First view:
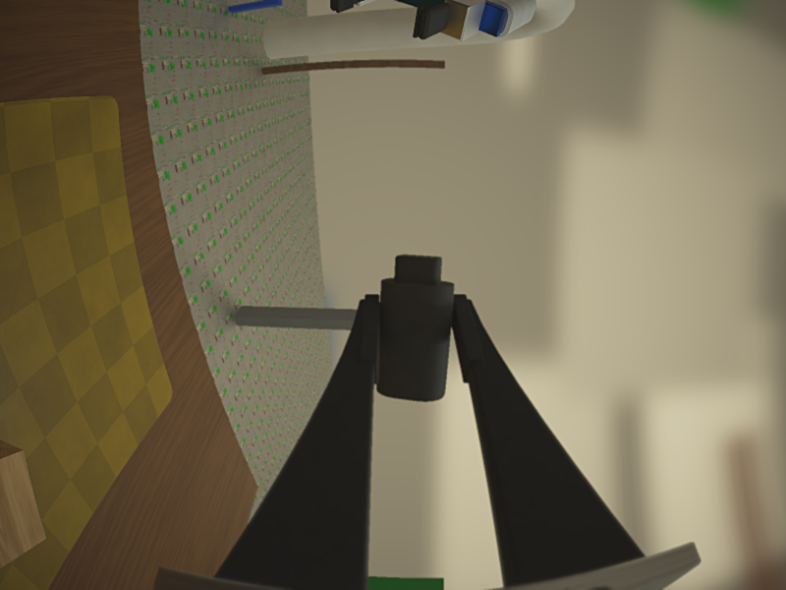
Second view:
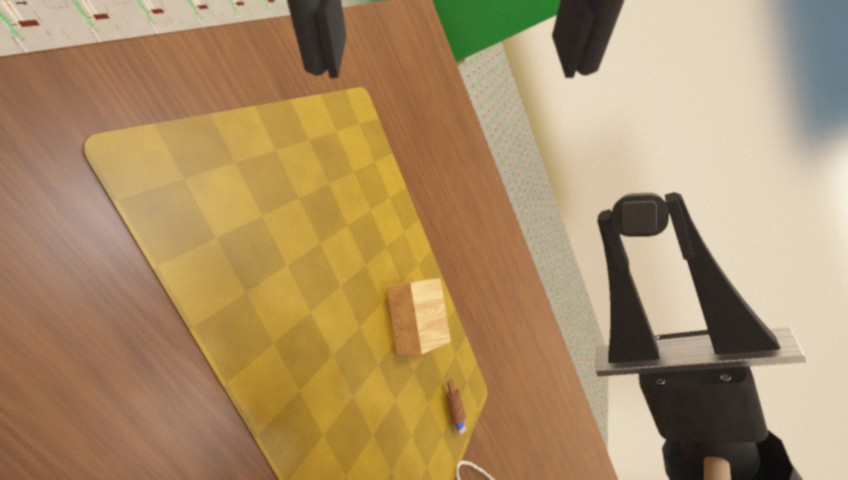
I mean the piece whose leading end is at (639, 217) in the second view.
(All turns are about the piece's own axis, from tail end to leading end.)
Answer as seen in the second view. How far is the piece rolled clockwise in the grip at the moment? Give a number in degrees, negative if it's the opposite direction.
+14
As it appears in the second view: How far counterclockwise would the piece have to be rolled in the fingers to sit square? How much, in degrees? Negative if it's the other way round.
+14
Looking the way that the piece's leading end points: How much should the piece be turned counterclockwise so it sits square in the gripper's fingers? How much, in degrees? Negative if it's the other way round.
-14
